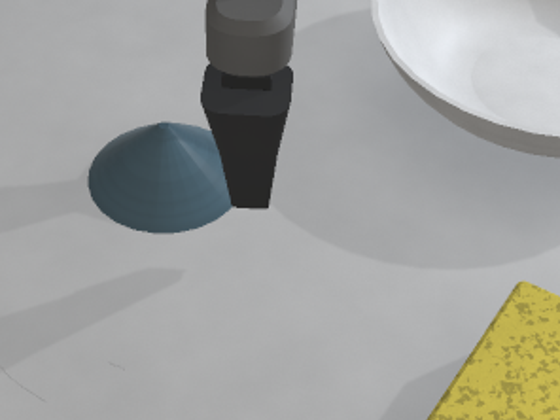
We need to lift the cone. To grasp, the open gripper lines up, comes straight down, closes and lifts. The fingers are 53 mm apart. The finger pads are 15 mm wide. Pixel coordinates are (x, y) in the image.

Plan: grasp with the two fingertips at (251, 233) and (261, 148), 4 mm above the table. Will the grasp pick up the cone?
No
